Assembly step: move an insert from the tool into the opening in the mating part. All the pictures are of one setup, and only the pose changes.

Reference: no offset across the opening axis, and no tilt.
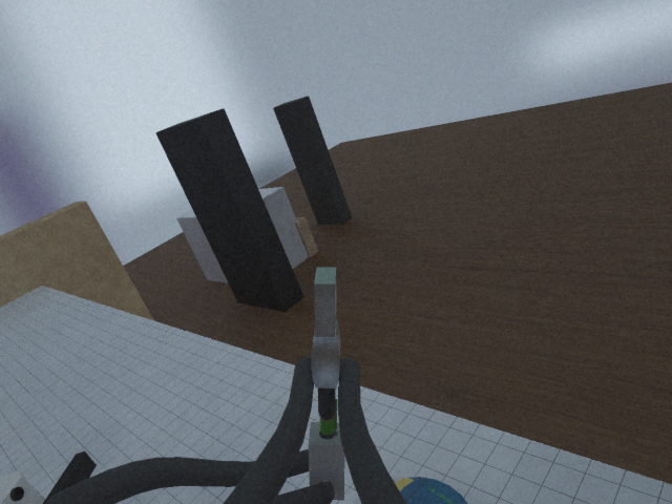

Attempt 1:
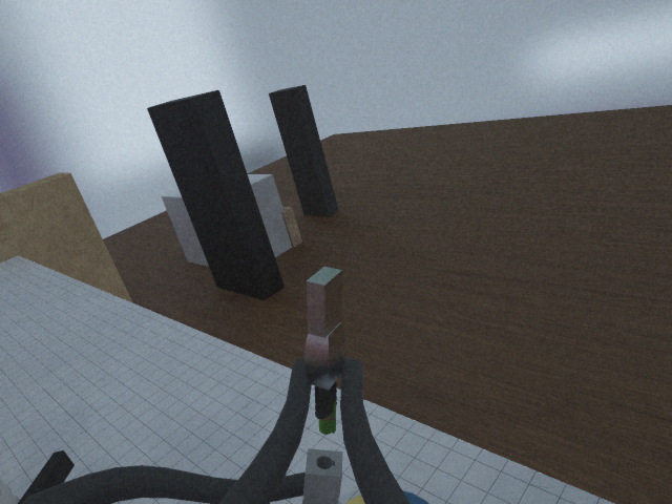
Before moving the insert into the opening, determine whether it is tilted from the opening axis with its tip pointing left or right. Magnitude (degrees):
right, 5°
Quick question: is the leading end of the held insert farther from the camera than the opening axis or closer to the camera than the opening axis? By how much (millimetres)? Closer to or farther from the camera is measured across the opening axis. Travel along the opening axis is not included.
farther, 6.0 mm
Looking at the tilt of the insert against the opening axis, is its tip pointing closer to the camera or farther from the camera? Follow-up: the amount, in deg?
closer, 1°
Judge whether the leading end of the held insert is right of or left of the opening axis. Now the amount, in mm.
left, 0.5 mm
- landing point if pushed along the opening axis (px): [324, 446]
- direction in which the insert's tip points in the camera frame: [0.00, 0.92, 0.40]

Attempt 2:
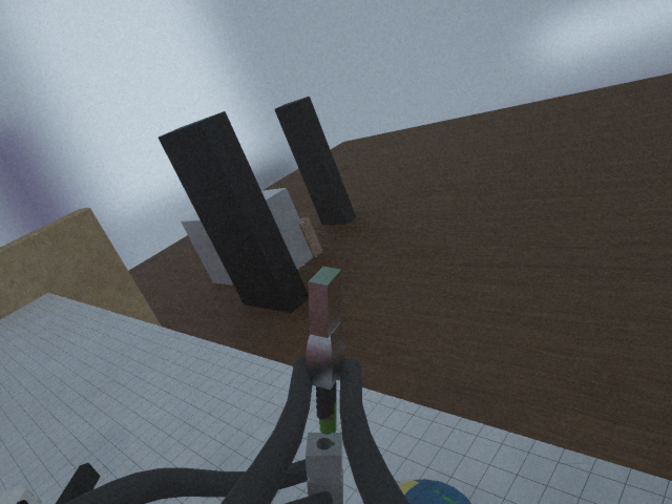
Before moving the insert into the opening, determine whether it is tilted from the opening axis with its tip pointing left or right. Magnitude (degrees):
left, 2°
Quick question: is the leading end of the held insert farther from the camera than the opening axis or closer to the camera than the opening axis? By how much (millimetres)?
farther, 0.6 mm
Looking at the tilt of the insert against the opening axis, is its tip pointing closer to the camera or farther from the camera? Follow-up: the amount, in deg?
0°
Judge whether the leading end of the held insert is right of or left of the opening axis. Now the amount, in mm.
right, 1.0 mm
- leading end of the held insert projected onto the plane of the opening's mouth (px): [327, 441]
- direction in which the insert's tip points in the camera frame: [0.00, 0.92, 0.40]

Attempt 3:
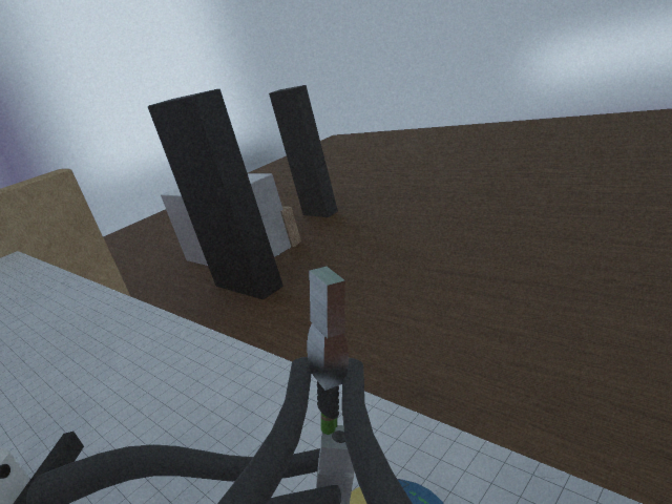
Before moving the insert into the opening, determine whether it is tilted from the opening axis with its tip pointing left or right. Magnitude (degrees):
right, 6°
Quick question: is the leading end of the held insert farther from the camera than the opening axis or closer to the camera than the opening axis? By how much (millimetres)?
farther, 1.8 mm
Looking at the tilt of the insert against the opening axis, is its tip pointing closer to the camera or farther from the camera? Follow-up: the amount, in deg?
0°
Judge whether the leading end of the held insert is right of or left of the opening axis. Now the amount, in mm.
left, 3.7 mm
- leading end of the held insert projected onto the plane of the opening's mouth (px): [328, 430]
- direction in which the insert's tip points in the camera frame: [0.00, 0.92, 0.40]

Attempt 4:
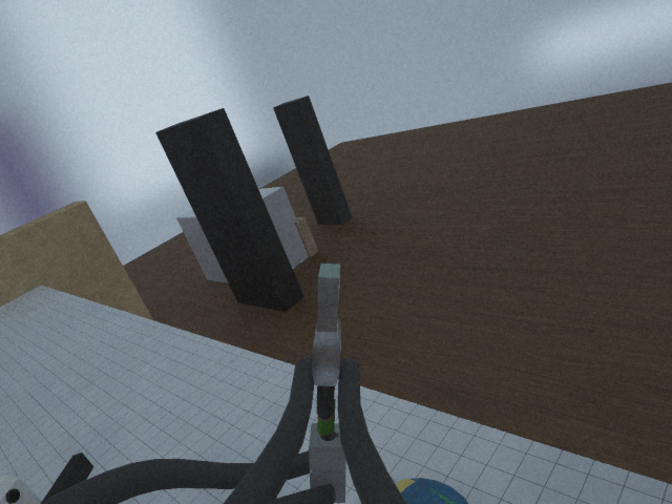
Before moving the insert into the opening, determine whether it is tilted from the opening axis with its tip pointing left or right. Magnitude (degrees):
left, 2°
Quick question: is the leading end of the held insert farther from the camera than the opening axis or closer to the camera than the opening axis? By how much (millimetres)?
farther, 1.3 mm
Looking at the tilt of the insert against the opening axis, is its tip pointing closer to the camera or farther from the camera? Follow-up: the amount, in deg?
closer, 4°
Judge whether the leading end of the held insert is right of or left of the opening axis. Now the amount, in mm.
left, 1.1 mm
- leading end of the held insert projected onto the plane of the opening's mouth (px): [324, 431]
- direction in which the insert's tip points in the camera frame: [-0.03, 0.94, 0.34]
